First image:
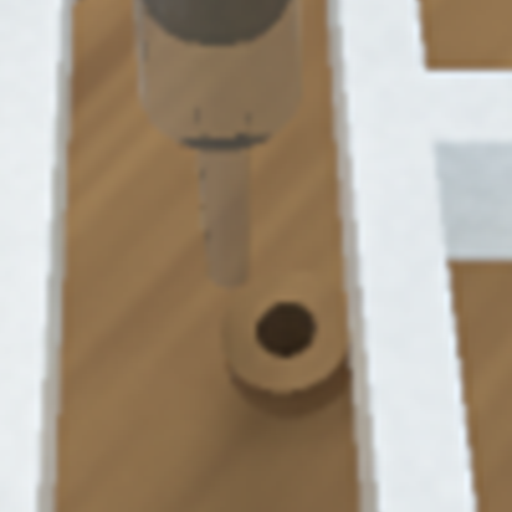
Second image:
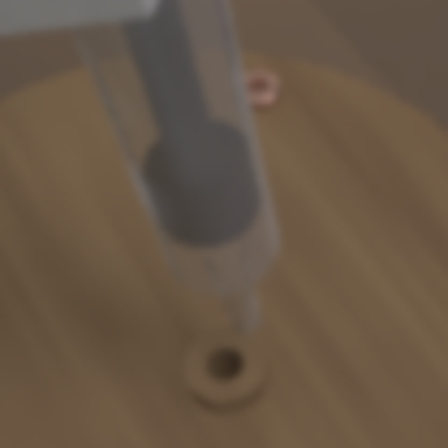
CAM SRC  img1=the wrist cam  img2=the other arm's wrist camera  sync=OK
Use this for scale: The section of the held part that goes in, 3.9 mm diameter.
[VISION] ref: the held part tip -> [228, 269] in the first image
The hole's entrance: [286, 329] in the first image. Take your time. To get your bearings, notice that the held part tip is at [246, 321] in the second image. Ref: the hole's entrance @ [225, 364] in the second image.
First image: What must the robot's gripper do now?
Tilt the held part's tail end 8 degrees left, pivoting on its tip. Shift the held part 2.9 mm right and 2.8 mm to the near side. Then slide it straight in.
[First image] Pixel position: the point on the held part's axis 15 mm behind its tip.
[222, 126]
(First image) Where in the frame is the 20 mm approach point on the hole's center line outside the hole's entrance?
[240, 152]
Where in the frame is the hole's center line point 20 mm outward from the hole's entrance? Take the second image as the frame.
[197, 265]
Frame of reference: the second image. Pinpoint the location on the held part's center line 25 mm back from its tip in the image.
[213, 216]
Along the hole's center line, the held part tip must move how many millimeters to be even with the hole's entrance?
4.6 mm
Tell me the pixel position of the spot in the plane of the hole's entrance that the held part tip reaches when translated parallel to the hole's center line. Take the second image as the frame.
[251, 342]
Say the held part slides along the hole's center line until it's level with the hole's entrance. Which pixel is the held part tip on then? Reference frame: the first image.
[239, 307]
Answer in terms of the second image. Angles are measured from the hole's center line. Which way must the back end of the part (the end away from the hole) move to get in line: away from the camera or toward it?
Away from the camera
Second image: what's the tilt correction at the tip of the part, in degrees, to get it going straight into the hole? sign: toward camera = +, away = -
+8°
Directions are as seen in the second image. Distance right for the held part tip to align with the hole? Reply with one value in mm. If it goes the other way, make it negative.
-3.5
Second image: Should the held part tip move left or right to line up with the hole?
Left
